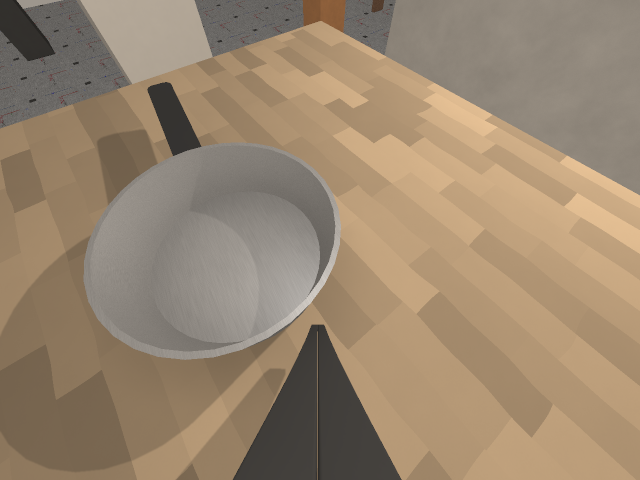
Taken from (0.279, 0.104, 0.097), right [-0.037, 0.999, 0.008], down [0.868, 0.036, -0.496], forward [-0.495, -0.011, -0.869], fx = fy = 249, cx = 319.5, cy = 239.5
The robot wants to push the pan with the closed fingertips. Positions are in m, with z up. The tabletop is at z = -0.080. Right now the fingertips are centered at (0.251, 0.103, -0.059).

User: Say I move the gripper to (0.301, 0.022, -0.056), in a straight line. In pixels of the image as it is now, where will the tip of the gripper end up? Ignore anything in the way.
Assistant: (148, 425)

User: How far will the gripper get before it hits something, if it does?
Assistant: All the way
